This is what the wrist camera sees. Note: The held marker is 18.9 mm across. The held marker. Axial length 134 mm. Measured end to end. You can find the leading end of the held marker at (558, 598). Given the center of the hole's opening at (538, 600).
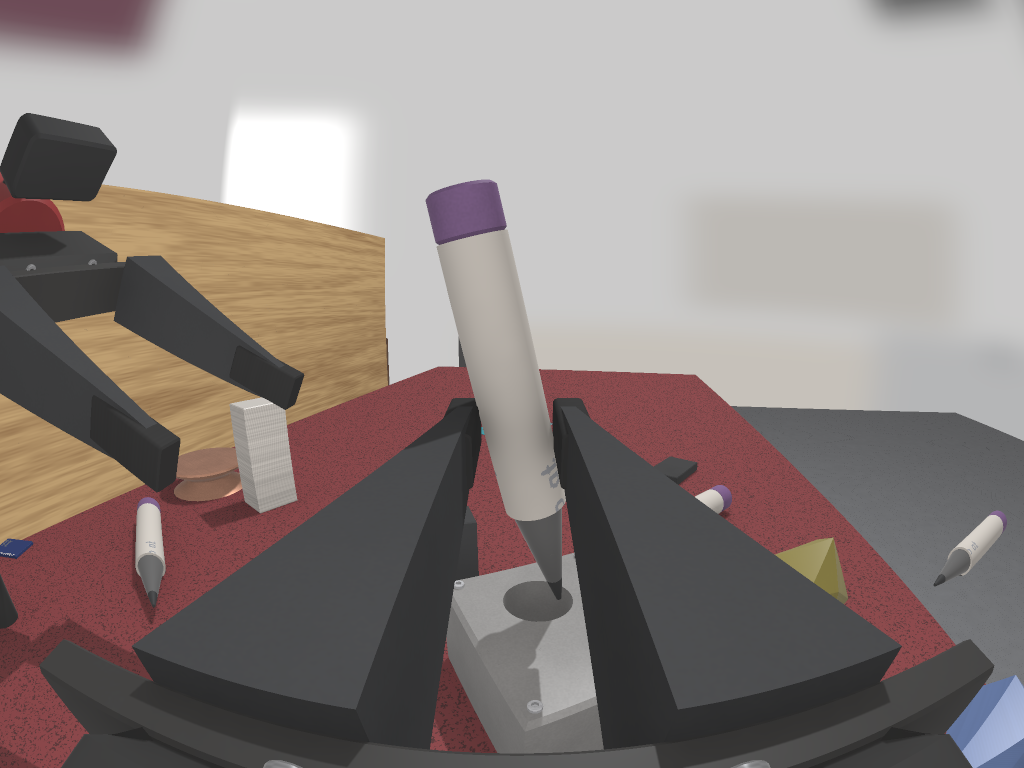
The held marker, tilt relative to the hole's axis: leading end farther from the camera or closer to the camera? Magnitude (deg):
8° farther
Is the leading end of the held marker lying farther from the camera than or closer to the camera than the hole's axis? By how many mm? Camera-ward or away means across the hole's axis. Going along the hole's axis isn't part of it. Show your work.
Leading end at (558, 598), hole at (538, 600)
Gap along the axis ≈ 2.1 mm
Pushed straight in, it lands at (558, 602)
Its miss has a component of 1.9 px closer to the camera
Scale that way ≈ 1.65 px/mm
Offset = 1.9 / 1.65 = 1.2 mm
So: 1.2 mm closer
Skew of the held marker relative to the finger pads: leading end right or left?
right
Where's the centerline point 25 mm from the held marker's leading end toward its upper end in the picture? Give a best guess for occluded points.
(545, 544)
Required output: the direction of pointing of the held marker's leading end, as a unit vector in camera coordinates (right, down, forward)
[0.22, 0.93, 0.29]
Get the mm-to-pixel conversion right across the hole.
2.8
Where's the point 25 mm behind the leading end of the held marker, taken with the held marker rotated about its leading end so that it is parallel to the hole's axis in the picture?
(561, 538)
